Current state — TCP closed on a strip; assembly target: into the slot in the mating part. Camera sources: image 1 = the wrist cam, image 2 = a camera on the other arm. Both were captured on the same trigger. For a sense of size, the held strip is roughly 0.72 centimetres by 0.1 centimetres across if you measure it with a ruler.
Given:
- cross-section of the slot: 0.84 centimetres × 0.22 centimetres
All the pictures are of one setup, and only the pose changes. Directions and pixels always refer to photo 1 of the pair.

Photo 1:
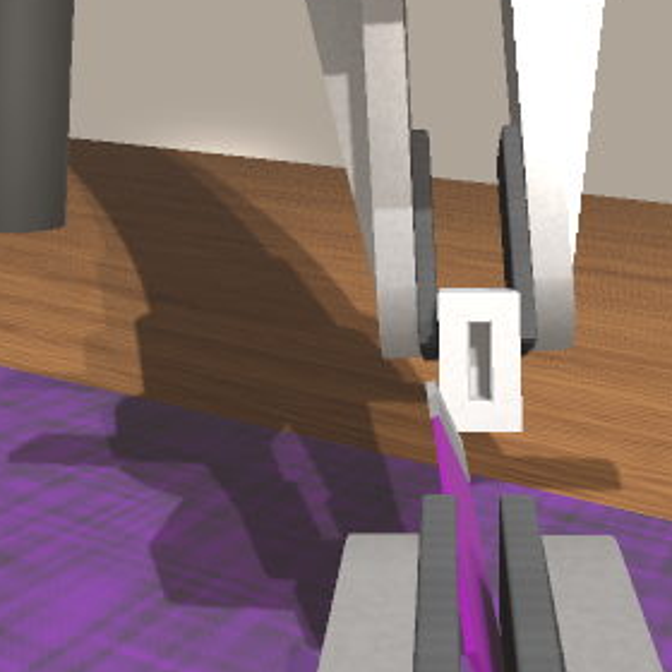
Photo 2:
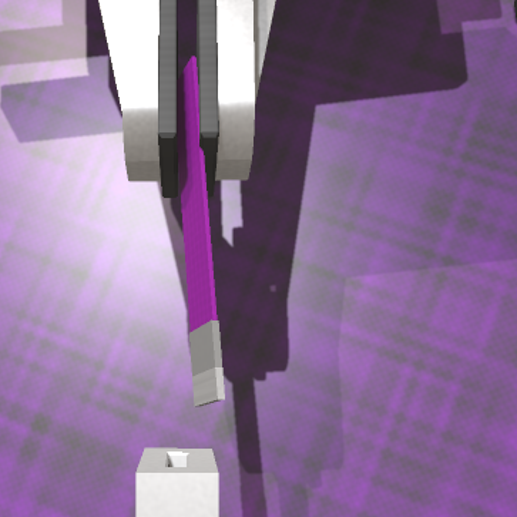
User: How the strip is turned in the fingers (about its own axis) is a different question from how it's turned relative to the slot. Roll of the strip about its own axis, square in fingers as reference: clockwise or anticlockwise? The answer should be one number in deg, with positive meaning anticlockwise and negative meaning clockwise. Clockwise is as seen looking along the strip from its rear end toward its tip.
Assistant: 23
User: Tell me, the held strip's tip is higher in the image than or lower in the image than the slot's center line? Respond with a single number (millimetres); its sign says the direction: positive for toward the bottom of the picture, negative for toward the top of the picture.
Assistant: 5
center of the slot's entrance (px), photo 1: (479, 362)
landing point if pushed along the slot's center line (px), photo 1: (444, 403)
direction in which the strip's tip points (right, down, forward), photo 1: [-0.02, -0.11, 0.99]

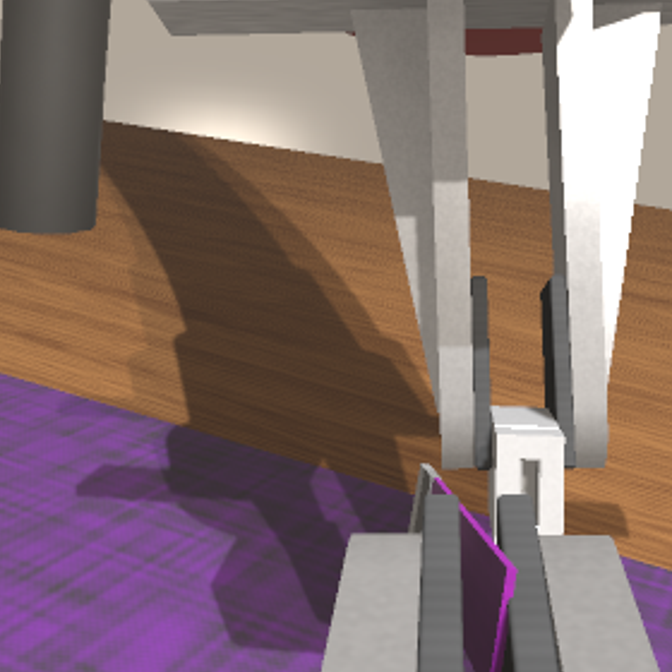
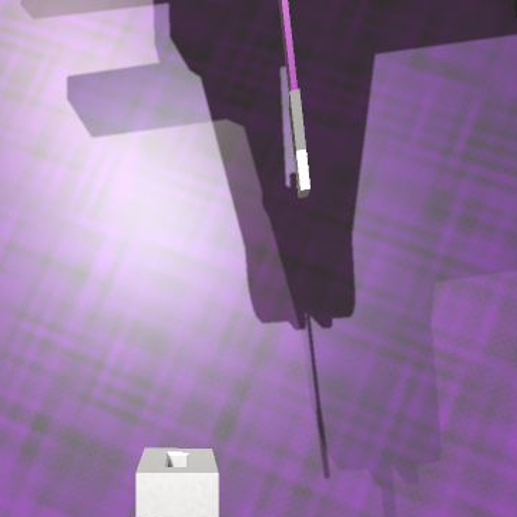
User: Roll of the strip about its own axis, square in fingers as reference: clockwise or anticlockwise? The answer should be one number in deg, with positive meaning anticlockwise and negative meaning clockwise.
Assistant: -11
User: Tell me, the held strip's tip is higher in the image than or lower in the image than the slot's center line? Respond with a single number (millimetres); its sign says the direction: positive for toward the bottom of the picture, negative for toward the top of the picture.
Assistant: -7
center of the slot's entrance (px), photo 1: (529, 493)
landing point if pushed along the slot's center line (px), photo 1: (425, 440)
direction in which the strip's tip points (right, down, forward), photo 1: [-0.09, 0.16, 0.98]
